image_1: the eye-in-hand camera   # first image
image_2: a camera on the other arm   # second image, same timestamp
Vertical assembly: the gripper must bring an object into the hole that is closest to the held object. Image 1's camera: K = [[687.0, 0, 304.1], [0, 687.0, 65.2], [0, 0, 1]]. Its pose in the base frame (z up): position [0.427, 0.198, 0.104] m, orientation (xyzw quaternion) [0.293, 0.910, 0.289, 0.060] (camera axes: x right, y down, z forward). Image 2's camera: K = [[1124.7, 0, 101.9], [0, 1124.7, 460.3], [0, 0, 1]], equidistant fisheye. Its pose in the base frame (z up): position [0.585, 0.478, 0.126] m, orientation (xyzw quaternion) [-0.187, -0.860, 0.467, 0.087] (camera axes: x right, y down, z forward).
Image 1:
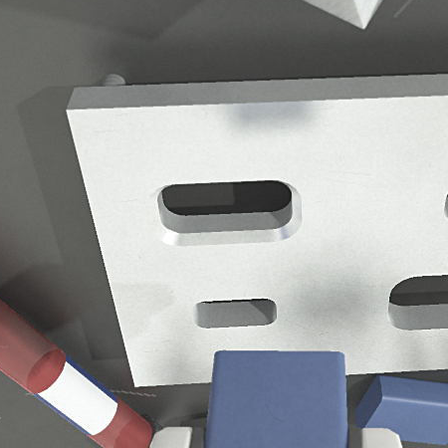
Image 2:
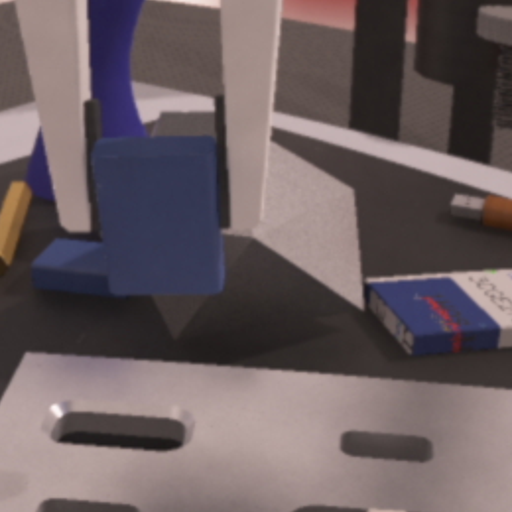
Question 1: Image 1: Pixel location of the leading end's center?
(279, 361)
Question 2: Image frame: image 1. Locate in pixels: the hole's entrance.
(225, 214)
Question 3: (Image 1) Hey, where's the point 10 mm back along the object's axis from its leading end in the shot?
(277, 420)
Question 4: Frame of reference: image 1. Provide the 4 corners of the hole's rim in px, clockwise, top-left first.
(153, 191), (292, 185), (293, 235), (162, 241)
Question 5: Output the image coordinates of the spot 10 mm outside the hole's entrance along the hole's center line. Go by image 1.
(223, 249)
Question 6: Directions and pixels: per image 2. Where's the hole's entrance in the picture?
(118, 424)
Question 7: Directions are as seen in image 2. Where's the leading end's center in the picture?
(167, 282)
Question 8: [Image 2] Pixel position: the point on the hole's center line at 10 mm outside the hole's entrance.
(117, 384)
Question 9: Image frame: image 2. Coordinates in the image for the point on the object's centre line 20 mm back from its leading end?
(158, 195)
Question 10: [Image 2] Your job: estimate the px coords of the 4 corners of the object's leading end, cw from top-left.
(115, 271), (225, 271), (221, 294), (107, 294)
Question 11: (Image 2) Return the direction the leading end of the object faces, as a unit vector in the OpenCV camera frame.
[0.12, 0.75, 0.65]
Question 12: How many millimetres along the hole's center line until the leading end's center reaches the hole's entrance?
35.5 mm
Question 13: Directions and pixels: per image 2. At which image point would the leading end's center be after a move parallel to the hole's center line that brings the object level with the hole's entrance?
(166, 430)
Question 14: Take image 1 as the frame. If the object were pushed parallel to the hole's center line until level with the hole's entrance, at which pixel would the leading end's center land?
(275, 215)
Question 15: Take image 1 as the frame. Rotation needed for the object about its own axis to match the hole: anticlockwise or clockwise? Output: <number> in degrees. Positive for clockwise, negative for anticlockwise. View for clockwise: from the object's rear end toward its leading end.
0
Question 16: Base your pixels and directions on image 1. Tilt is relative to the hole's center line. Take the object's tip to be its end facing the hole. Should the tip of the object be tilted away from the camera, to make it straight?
Yes
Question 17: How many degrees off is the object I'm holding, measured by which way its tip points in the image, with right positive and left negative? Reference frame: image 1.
3°
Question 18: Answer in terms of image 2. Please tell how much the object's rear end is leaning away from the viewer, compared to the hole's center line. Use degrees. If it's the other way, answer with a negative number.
-8
